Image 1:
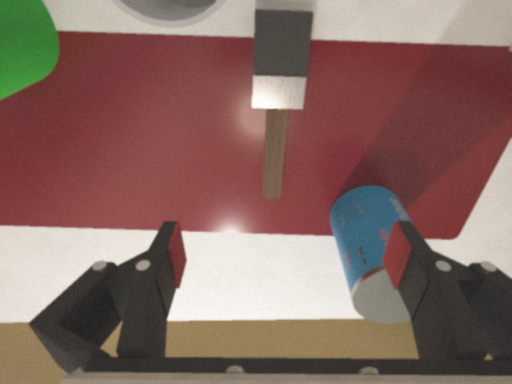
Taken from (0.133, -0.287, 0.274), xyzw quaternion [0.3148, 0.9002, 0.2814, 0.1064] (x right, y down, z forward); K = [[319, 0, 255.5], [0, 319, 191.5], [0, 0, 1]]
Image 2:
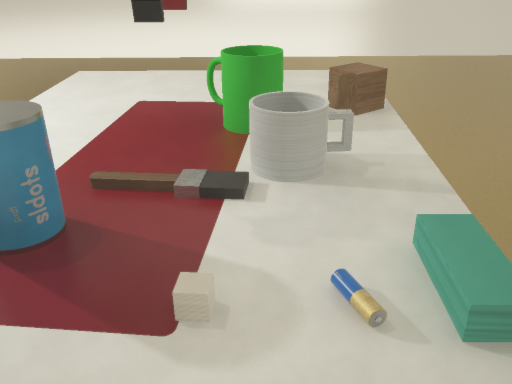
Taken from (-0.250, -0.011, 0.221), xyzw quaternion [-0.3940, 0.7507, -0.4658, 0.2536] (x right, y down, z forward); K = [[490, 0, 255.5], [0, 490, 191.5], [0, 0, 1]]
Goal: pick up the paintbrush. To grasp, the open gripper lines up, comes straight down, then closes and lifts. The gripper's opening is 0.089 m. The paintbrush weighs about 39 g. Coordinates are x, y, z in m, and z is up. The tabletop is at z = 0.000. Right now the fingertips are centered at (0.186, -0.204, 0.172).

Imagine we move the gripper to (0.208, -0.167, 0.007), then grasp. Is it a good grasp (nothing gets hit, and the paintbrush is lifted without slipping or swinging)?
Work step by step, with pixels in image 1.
Open fingertips: (230, 151) and (325, 151)
Their height above the table: 0.007 m
Way in: clear.
The fingers overlap it by 0.005 m from their tips.
Width at the pads: 0.017 m
Once gripped, the pads press on it head-on.
Weight: about 39 g
Center of mass: (277, 102), 0.046 m horizontally from the middle of where it's gripped
The pads can hold that.
Answer: Yes

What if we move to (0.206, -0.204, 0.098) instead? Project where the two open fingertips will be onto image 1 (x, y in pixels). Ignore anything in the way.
(184, 176) and (321, 175)

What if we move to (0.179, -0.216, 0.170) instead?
(175, 216) and (388, 215)
